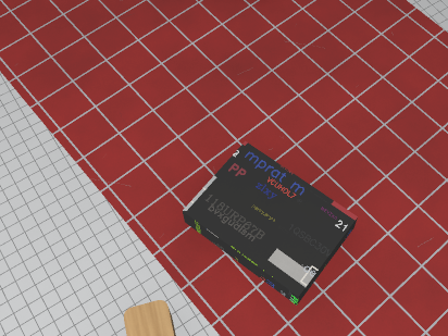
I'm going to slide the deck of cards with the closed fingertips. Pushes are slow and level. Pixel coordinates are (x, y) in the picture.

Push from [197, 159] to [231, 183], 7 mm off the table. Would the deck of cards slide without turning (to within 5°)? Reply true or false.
true
